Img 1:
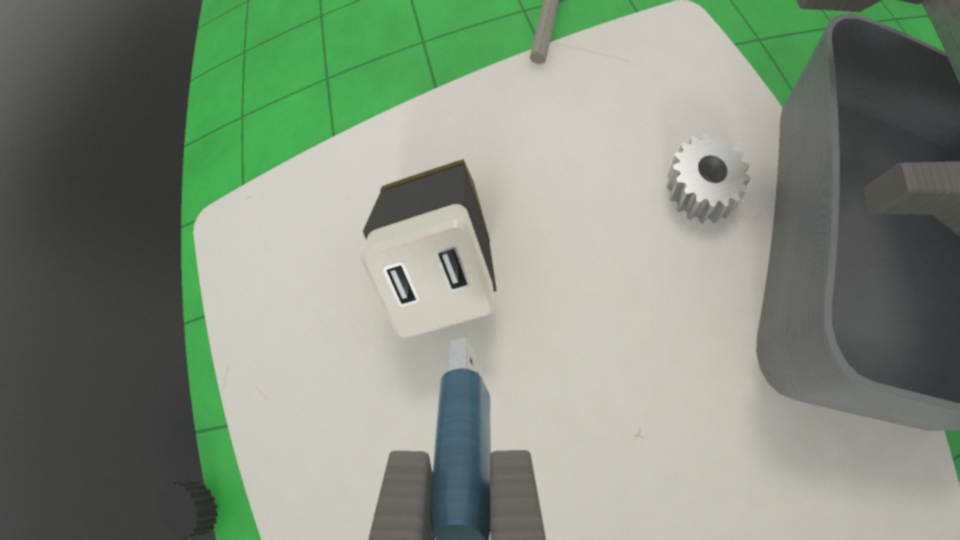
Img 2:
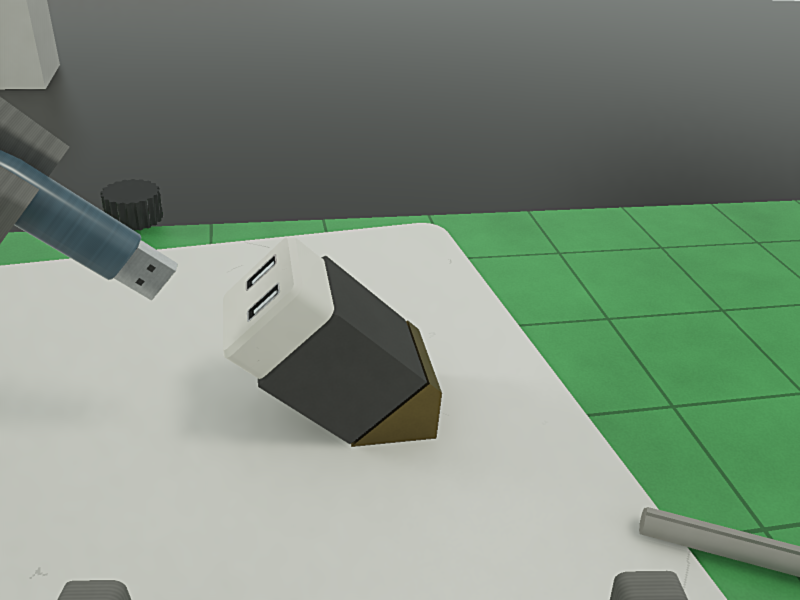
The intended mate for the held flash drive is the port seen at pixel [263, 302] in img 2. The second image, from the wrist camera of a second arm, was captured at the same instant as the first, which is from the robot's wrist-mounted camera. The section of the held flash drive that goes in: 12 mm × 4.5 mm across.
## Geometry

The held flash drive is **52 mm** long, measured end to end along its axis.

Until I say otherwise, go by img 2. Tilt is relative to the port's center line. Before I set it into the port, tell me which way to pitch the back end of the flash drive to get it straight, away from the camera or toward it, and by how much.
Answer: Toward the camera by 6°

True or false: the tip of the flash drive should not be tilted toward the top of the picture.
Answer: True

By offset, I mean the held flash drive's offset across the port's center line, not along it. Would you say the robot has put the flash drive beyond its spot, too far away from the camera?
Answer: Yes

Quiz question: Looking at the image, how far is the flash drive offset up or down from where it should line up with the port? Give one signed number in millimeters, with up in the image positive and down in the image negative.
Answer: -11.1 mm

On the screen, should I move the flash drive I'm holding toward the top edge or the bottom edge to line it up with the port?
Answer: top

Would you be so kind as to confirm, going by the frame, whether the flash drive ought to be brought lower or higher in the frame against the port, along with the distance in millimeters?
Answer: Higher, 11.1 mm
